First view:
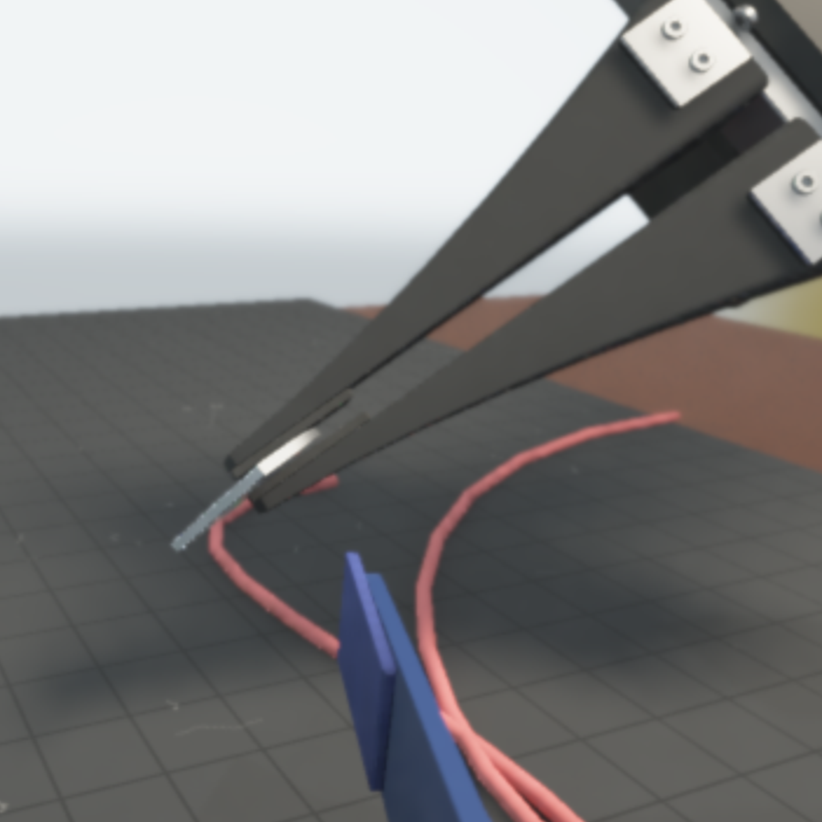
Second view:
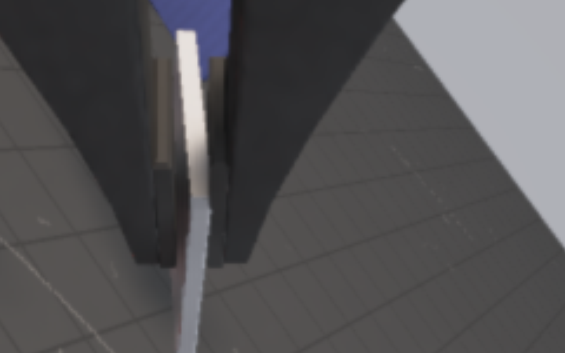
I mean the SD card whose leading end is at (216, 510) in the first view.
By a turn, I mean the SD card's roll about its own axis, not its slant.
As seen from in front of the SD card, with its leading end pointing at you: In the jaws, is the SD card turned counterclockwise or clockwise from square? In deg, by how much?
counterclockwise, 5°
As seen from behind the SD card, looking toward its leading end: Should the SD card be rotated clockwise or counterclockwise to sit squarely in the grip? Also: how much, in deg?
counterclockwise, 5°
